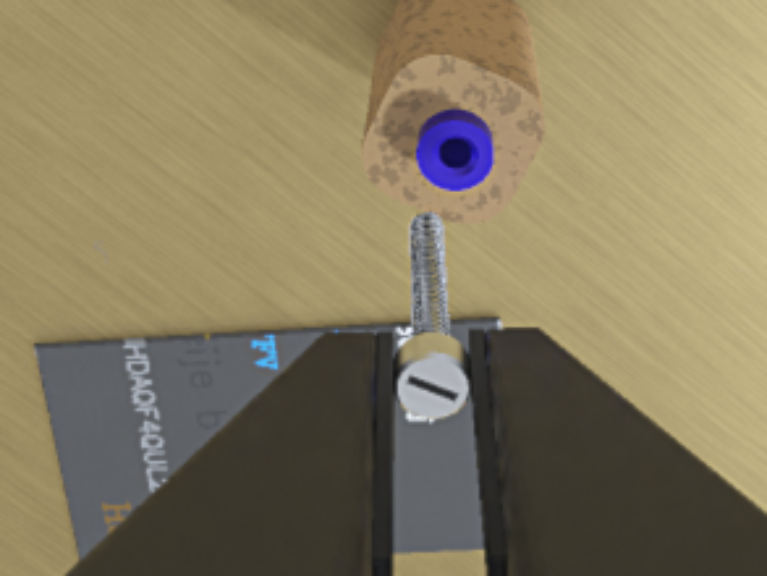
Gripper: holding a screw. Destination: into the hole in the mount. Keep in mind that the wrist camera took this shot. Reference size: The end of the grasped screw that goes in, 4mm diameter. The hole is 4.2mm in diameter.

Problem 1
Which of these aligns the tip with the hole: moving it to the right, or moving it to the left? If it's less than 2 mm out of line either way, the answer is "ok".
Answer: right

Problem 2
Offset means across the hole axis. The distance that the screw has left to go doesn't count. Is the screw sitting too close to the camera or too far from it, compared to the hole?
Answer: Too far

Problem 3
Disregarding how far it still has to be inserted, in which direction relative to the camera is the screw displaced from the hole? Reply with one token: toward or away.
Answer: away

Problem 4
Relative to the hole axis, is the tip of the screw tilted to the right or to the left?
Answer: left

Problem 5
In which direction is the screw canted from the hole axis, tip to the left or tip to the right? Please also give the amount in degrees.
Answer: left, 2.1°
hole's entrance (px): (455, 156)
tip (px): (426, 225)
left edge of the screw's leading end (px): (410, 225)
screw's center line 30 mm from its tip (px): (432, 380)
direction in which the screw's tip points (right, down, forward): [0.02, -0.34, 0.94]
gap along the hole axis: 11.0 mm
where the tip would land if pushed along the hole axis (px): (427, 182)
